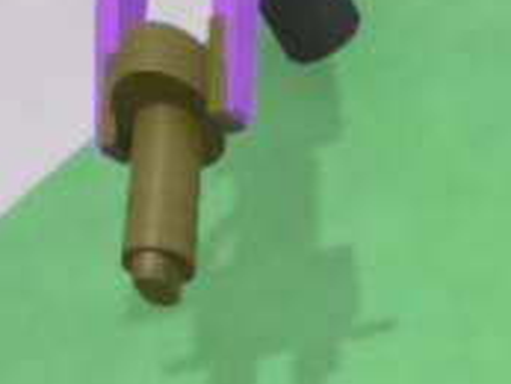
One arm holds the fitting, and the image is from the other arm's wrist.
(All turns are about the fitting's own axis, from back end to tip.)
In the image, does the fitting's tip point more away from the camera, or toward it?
Toward
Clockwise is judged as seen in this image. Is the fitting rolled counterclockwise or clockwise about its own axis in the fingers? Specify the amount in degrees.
14.2 deg clockwise
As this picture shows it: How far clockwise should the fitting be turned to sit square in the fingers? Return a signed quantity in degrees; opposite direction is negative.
-14.2
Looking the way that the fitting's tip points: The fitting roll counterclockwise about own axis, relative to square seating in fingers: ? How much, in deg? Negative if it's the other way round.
14.2
